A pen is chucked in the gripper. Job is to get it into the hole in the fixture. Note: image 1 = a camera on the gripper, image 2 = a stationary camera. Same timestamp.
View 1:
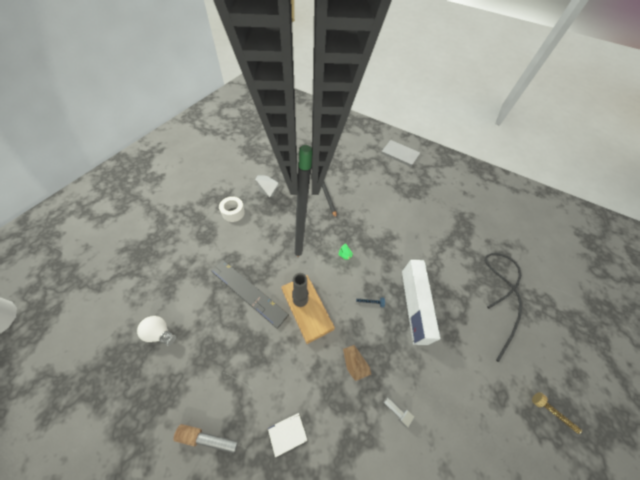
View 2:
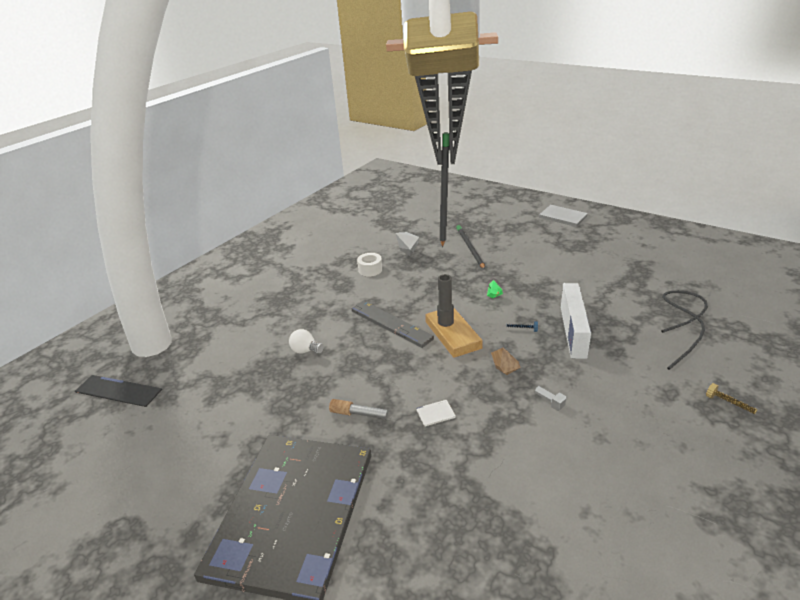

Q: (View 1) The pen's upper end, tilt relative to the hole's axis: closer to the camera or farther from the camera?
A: Closer

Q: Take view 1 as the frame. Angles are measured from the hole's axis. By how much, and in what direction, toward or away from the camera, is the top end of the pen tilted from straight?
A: 2° toward the camera

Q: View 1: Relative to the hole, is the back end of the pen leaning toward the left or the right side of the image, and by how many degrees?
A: Toward the right side, 3 degrees

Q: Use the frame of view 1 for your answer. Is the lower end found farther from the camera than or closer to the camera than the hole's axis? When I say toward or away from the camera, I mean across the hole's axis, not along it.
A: Farther

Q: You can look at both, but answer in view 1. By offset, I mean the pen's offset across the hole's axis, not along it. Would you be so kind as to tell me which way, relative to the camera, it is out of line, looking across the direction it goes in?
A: Away from the camera

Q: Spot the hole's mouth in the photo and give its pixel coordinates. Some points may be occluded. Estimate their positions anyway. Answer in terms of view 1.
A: (300, 279)

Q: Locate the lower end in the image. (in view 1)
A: (298, 257)

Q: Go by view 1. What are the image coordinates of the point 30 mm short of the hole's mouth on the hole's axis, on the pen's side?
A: (299, 266)

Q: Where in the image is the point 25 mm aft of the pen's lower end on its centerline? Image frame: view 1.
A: (299, 244)

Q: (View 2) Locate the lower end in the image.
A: (442, 247)

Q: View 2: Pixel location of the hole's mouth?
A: (444, 277)

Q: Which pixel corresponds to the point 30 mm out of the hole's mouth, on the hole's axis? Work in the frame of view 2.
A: (444, 254)

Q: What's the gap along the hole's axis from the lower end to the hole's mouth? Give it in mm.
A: 34.2 mm

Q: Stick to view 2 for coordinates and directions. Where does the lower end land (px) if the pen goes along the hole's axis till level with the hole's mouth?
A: (443, 274)

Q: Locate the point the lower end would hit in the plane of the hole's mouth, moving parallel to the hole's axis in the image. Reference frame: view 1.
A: (298, 272)

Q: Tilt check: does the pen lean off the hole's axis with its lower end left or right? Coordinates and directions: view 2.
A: Left
